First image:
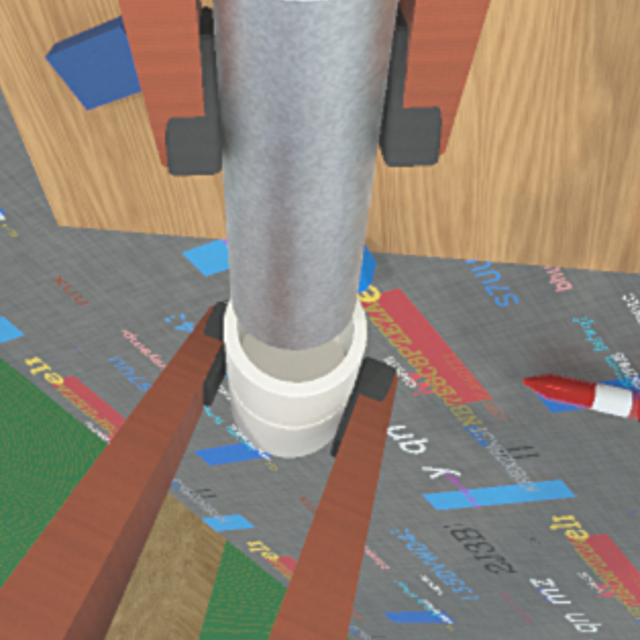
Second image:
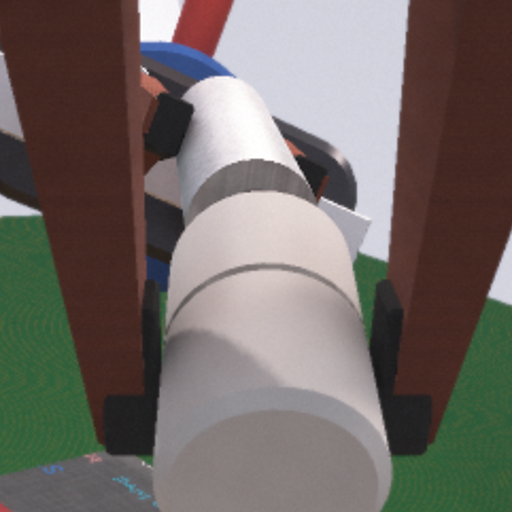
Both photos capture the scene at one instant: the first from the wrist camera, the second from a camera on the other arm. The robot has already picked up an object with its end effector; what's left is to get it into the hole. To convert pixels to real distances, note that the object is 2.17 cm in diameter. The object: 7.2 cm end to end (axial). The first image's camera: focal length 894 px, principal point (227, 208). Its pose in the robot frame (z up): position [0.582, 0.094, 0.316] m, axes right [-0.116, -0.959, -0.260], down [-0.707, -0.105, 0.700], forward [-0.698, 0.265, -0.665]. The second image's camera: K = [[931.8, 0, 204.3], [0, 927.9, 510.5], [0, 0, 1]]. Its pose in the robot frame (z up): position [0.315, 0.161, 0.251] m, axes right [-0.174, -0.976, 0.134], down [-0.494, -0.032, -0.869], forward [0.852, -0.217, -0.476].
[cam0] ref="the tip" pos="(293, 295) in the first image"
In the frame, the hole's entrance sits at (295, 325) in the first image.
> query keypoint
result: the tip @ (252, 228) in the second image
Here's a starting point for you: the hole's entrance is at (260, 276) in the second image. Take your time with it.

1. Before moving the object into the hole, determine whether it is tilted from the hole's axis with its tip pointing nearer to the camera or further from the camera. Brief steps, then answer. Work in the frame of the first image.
If it were straight, the object would be seen about 23° from end-on
It's seen about 33° from end-on
Its back end leans 33 - 23 = 10° further from the camera, so its tip points nearer to the camera
=> Nearer
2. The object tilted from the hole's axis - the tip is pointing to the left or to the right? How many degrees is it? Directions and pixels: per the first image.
Right, 2°
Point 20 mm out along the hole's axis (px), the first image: (299, 282)
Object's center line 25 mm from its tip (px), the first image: (296, 204)
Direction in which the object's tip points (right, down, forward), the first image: [0.04, 0.63, 0.78]
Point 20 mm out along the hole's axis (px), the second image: (256, 215)
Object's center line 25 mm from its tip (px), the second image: (239, 186)
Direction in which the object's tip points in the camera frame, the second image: [0.06, 0.56, -0.82]
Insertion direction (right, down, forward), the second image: [-0.02, 0.69, -0.73]
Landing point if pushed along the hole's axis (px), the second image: (255, 274)
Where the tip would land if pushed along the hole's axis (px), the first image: (290, 326)
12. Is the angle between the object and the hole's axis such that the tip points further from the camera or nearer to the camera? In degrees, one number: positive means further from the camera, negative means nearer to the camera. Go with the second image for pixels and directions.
-9
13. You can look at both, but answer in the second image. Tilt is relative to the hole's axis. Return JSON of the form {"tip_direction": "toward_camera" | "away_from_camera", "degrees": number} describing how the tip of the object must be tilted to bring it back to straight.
{"tip_direction": "away_from_camera", "degrees": 9}
